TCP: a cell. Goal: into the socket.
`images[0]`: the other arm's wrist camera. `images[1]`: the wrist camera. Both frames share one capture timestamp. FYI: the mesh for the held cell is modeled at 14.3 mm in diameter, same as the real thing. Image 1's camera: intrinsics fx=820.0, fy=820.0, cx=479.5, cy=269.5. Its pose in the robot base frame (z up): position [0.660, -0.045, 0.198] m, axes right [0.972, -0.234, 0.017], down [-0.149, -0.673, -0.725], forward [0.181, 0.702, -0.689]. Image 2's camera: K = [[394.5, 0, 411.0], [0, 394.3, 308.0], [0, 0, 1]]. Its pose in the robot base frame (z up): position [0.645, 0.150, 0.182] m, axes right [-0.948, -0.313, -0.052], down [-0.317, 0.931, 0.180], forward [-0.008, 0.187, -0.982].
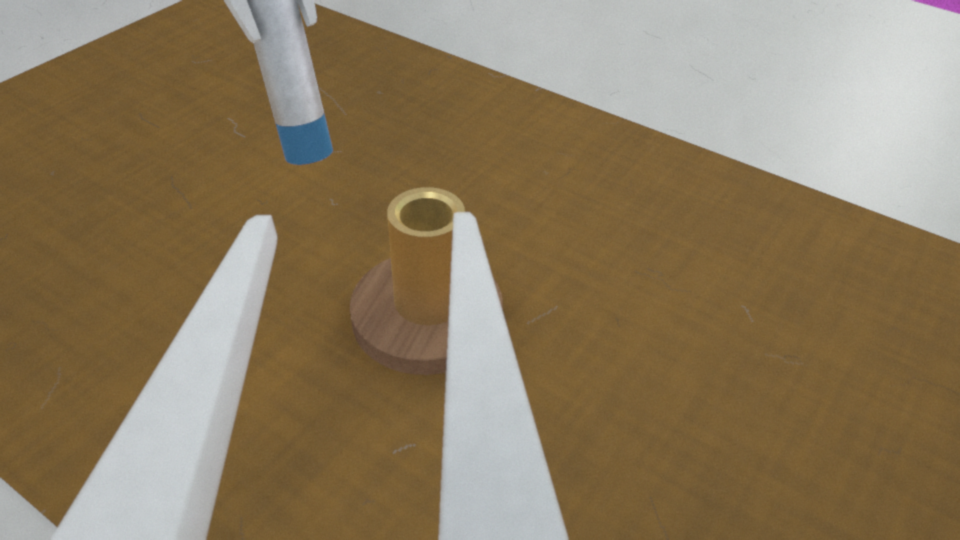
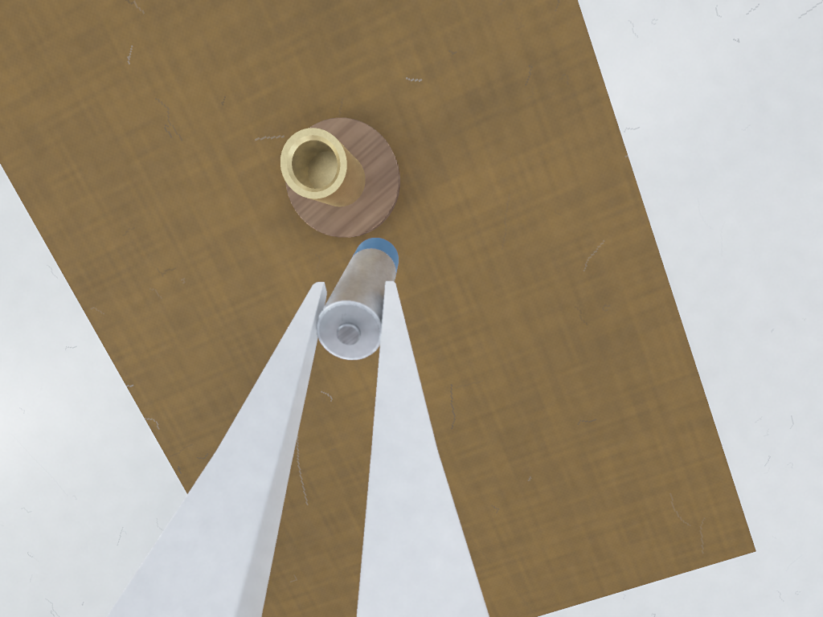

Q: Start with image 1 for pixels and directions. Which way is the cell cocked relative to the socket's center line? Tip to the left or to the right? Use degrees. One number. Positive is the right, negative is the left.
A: 6
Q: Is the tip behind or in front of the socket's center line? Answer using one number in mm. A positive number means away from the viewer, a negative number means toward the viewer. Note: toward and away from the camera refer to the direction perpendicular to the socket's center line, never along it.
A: 20
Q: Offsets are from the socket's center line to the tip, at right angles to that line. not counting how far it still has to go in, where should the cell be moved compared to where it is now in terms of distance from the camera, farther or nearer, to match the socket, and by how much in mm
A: nearer, 20 mm
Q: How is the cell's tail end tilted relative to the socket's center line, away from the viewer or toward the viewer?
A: away
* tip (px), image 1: (309, 155)
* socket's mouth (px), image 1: (426, 211)
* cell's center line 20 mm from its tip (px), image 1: (293, 91)
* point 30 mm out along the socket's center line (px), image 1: (422, 124)
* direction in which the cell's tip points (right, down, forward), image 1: [0.13, 0.85, 0.52]
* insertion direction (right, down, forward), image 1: [-0.02, 0.72, 0.69]
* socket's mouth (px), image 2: (313, 163)
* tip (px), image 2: (376, 258)
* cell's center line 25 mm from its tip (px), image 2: (366, 287)
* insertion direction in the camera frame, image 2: [0.05, -0.18, 0.98]
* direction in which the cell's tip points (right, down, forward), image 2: [0.04, -0.43, 0.90]
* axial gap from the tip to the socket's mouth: 9 mm
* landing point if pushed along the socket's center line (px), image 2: (380, 257)
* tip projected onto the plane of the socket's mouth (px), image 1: (313, 178)
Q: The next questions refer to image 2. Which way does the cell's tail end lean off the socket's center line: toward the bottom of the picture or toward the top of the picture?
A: down
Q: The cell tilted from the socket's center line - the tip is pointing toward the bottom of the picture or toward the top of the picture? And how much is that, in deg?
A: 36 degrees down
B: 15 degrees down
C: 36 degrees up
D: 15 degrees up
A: D
